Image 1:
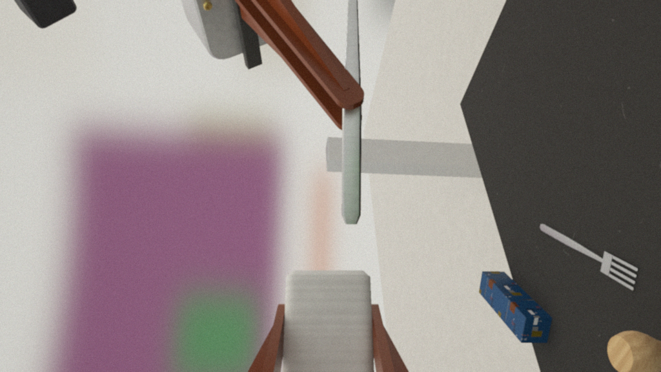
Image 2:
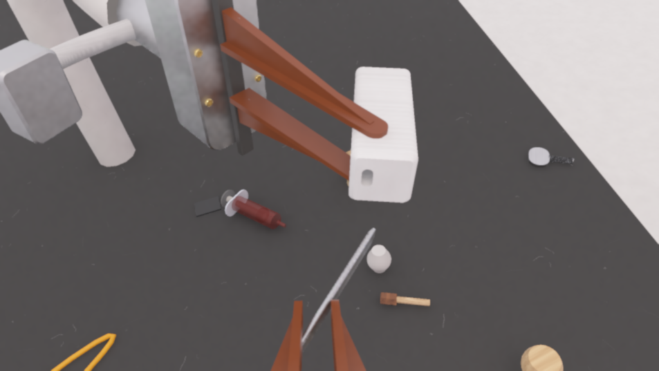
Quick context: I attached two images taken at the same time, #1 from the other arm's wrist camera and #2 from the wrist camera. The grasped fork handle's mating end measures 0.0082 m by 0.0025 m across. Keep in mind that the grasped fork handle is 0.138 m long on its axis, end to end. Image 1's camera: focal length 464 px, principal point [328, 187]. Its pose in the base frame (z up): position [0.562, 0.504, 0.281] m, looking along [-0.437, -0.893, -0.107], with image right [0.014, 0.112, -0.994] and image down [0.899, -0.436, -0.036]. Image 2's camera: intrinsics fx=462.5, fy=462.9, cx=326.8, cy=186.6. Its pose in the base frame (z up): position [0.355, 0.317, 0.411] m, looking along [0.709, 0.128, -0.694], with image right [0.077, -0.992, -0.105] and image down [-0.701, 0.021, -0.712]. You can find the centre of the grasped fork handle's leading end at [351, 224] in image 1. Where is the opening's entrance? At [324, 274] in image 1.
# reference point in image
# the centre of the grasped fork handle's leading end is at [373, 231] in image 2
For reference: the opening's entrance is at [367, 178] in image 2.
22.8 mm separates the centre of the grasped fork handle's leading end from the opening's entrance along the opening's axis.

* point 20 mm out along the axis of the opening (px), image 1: [324, 226]
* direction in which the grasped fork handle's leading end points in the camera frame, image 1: [-0.01, 1.00, -0.01]
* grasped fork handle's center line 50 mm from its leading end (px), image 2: [317, 320]
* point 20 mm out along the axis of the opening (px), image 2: [366, 210]
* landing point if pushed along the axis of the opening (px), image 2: [374, 195]
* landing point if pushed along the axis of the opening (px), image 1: [352, 277]

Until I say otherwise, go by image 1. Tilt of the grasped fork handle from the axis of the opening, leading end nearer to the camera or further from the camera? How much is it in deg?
further, 25.2°

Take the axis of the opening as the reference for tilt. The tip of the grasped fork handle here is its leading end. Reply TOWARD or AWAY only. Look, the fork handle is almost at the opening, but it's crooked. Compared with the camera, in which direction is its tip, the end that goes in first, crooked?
AWAY

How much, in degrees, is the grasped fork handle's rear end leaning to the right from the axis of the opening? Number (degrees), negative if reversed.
+1.0

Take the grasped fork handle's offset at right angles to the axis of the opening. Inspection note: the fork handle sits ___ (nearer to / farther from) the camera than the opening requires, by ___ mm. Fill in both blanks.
Farther from, 4 mm

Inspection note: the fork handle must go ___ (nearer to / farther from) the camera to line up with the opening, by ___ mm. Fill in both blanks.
Nearer to, 4 mm
